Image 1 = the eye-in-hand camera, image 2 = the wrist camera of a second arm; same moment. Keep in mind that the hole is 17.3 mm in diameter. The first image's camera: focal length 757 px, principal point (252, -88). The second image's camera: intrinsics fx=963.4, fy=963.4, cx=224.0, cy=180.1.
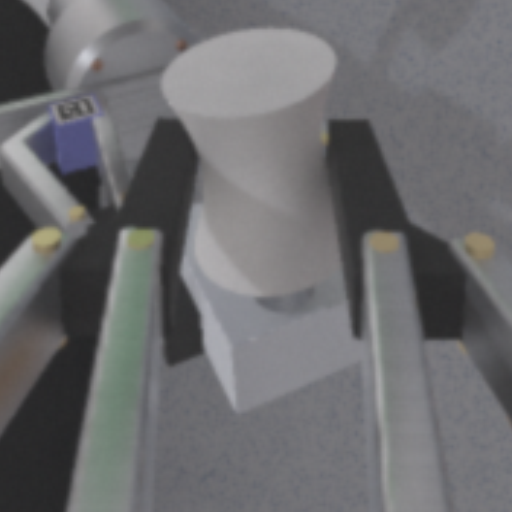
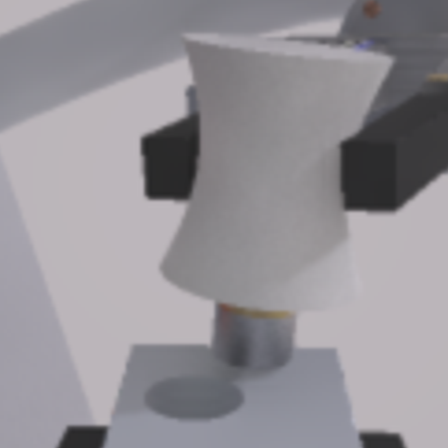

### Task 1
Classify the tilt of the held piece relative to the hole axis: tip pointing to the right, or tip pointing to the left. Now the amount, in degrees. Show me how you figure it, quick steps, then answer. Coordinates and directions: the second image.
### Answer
Tip at (251, 354)
50 mm back along its center line: (282, 86)
If it were straight, that would be at (256, 85)
The difference has a component of 26.2 px to the right
At about 5.75 px/mm, that's 26.2 / 5.75 = 4.6 mm
Its back end leans asin(4.6 / 50) = 5° that way, so its tip points to the left
So: 5° left

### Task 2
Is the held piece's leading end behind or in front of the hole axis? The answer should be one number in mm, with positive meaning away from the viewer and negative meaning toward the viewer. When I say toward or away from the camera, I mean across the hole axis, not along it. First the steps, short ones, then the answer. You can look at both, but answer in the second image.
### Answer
The second image: tip at (251, 354), hole at (194, 396)
The first image: tip at (284, 287), hole at (294, 244)
Let g be the gap along the axis, d the offset away from the second image's camera, and s the offset to the right in the second image
s ≈ 10.0 mm
In the second image it looks 7.7 mm out along the axis: 0.9 g + 0.43 d - 0.01 s = 7.7
In the first image it looks -9.0 mm out along the axis: 0.79 g - 0.55 d - 0.26 s = -9.0
Solving: g = 1.8 mm, d = 14.3 mm
So: 14.3

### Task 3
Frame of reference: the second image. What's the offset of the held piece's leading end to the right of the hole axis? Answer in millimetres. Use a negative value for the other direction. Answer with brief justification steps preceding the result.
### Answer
Tip at (251, 354), hole at (194, 396)
Gap along the axis ≈ 1.9 mm
Pushed straight in, it lands at (250, 363)
Its miss has a component of 56.2 px to the right
Scale that way ≈ 5.6 px/mm
Offset = 56.2 / 5.6 = 10.0 mm
So: 10.0
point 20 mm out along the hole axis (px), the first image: (290, 174)
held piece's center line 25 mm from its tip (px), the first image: (269, 196)
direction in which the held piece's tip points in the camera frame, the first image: [0.14, 0.95, 0.28]
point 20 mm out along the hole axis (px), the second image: (194, 286)
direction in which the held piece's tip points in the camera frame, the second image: [-0.11, 0.97, 0.21]
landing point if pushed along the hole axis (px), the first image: (284, 294)

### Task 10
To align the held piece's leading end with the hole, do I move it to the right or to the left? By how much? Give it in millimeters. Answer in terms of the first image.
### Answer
3.2 mm right

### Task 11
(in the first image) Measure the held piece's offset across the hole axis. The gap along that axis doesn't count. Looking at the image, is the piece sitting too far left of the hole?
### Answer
Yes

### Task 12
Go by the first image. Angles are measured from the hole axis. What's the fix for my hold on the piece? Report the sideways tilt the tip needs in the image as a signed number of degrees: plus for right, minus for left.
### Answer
-4°

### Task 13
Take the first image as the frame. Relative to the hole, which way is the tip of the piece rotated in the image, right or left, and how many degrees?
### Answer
Right, 4 degrees
